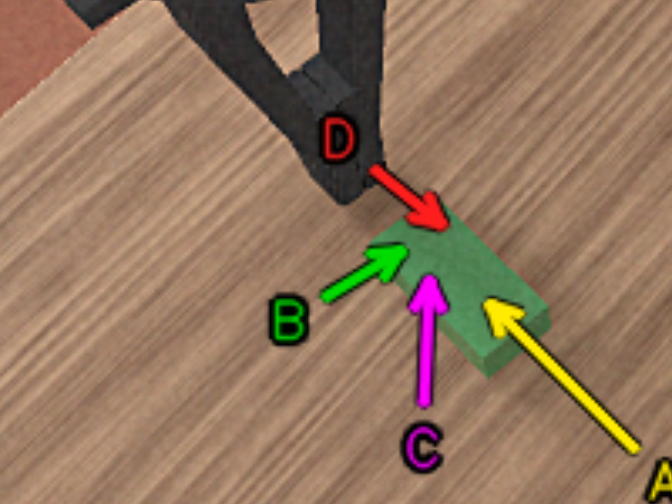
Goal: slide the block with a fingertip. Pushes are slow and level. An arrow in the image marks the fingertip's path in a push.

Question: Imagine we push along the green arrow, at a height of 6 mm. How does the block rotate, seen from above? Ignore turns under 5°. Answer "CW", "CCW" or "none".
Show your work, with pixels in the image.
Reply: The push goes from (326, 296) to (400, 251).
In the image, it goes mostly right.
The center of mass is at (460, 285).
The push's line passes above the center of mass.
Pushing right, above the center of mass, turns it clockwise.
Answer: CW
